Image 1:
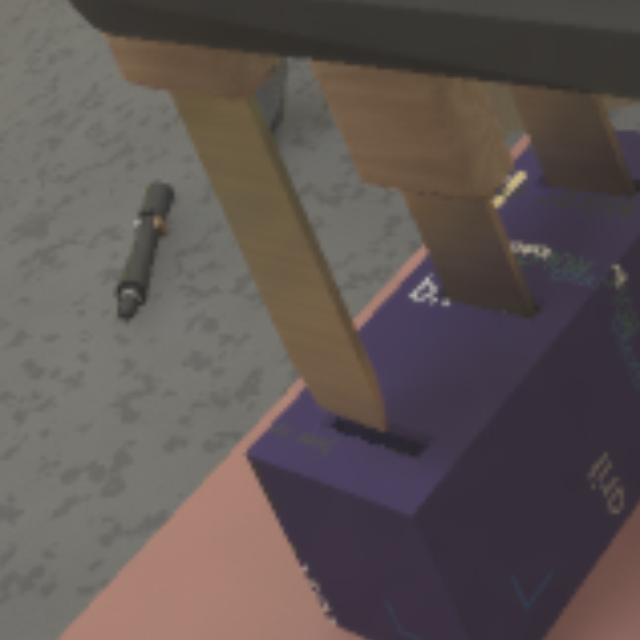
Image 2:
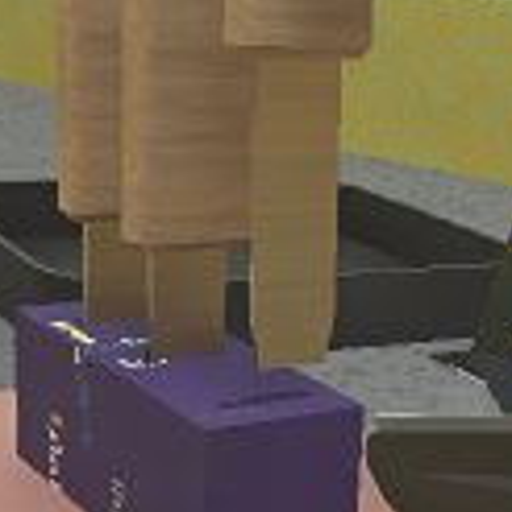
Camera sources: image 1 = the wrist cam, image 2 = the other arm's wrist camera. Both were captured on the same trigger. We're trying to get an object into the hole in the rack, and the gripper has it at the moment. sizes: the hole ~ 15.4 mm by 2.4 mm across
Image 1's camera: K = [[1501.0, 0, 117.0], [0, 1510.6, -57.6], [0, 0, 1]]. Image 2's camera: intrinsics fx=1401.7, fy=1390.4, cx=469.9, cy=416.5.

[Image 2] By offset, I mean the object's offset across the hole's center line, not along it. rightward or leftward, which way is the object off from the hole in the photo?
rightward
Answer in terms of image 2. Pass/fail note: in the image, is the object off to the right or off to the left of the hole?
Off to the right
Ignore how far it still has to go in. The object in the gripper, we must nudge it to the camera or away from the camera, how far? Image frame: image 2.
Away from the camera, 2 mm.
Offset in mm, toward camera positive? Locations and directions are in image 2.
2 mm
